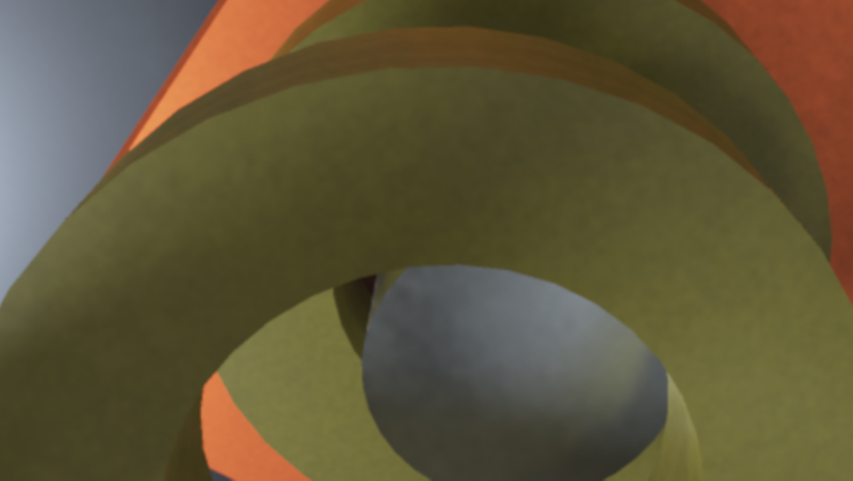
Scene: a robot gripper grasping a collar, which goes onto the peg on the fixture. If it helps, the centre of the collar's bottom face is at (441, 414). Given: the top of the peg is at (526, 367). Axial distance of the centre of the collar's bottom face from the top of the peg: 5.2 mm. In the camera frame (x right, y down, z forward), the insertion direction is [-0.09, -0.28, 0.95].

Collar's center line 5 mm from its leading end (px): (441, 457)
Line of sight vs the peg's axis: 35°
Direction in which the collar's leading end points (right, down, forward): [-0.13, -0.21, 0.97]
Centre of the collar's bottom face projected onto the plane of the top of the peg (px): (444, 370)
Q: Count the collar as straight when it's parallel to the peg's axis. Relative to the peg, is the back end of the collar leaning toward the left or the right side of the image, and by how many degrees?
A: Toward the right side, 2 degrees
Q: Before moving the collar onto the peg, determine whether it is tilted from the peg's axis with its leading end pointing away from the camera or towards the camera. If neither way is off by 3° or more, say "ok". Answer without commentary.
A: Away
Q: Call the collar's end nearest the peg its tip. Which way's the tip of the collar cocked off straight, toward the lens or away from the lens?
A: Away
